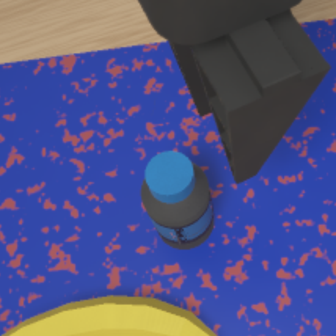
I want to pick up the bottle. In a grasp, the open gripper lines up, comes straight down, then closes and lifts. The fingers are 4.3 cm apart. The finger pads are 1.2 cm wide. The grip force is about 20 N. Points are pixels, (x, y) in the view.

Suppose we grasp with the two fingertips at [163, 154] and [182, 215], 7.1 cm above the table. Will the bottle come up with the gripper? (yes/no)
yes
